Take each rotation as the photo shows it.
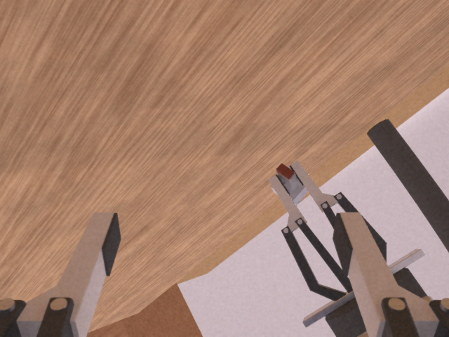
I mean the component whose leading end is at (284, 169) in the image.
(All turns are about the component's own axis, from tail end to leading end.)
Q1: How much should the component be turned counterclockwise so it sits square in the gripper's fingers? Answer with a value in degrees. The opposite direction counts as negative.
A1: -19.4

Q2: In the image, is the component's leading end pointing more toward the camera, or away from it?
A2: Toward

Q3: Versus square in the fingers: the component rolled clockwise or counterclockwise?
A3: Counterclockwise
